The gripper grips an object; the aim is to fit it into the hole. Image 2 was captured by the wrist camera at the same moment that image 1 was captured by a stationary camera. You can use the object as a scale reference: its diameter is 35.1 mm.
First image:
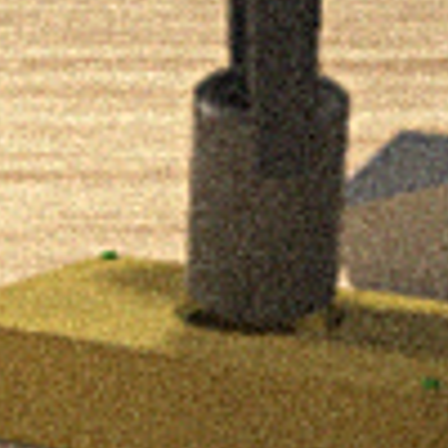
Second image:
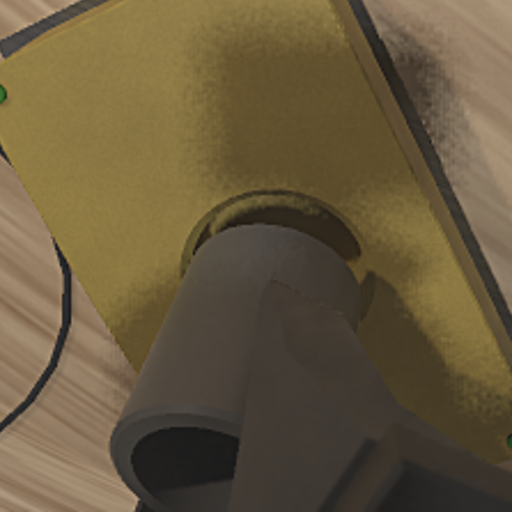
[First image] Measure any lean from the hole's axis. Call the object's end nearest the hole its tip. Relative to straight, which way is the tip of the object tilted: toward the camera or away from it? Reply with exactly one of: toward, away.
away
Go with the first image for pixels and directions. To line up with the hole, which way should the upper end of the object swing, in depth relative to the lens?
Away from the lens
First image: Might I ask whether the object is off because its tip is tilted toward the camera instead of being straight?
No
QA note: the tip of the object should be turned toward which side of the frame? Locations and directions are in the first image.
Right
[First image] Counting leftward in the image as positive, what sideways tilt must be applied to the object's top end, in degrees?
2°
